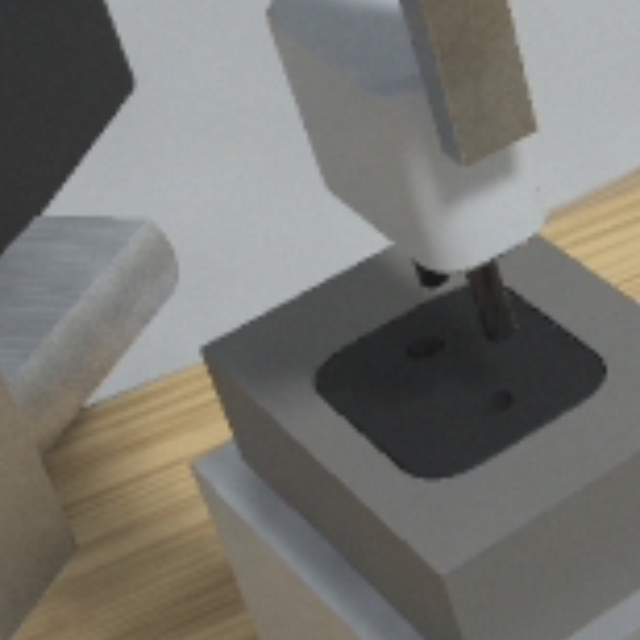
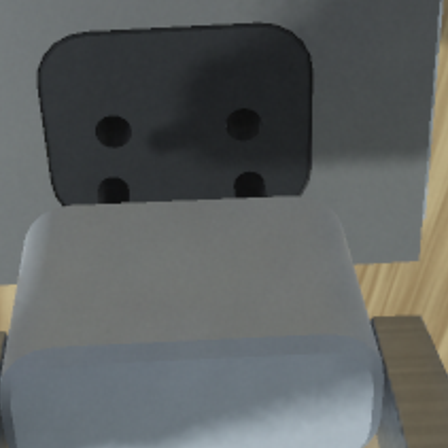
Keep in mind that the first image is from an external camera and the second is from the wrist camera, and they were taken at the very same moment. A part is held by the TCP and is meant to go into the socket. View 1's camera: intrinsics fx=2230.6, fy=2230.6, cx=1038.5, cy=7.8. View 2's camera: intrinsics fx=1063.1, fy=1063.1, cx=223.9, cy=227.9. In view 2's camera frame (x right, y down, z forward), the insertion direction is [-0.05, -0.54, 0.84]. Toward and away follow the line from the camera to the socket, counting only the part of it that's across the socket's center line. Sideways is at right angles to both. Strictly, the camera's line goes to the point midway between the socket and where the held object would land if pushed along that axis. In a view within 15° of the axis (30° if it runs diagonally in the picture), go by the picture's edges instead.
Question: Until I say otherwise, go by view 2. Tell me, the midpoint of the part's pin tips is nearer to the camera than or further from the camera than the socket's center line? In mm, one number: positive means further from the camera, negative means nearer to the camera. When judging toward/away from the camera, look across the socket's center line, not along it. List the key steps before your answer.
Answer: View 2: tip at [181, 186], socket at [178, 128]
View 1: tip at [468, 307], socket at [459, 374]
Let g be the gap along the axis, d the offset away from view 2's camera, and s the offset to the right in view 2
s ≈ 0.1 mm
In view 2 it looks 8.1 mm out along the axis: 0.46 g + 0.89 d = 8.1
In view 1 it looks 8.5 mm out along the axis: 0.81 g + 0.19 d + 0.55 s = 8.5
Solving: g = 9.4 mm, d = 4.2 mm
So: 4.2
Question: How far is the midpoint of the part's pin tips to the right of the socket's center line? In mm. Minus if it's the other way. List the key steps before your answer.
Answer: Tip at [181, 186], socket at [178, 128]
Gap along the axis ≈ 9.5 mm
Pushed straight in, it lands at [180, 153]
Its miss has a component of 0.7 px to the right
Scale that way ≈ 6.81 px/mm
Offset = 0.7 / 6.81 = 0.1 mm
So: 0.1
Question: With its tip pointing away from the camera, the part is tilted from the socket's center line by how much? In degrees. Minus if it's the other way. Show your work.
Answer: If it were straight, the part would be seen about 31° from end-on
It's seen about 30° from end-on
Its tail end leans 31 - 30 = 1° nearer to the camera, so its tip points further from the camera
So: 1
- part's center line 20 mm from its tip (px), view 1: [430, 190]
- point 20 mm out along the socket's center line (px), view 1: [423, 261]
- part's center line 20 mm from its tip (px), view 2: [185, 266]
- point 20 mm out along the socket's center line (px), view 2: [181, 199]
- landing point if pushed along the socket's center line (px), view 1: [484, 359]
